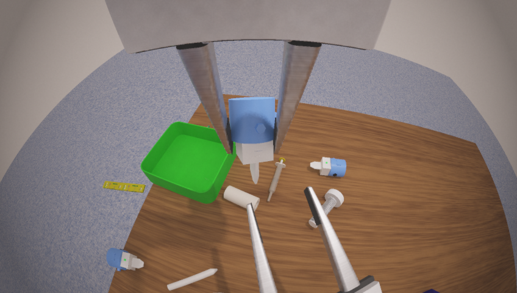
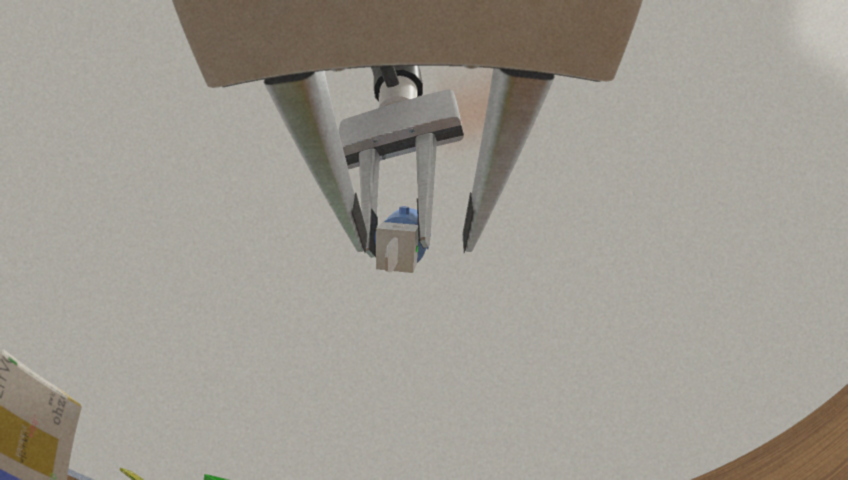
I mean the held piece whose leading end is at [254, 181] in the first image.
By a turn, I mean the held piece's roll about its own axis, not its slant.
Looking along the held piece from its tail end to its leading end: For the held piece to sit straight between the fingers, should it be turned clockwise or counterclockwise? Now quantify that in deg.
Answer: Clockwise, 17°
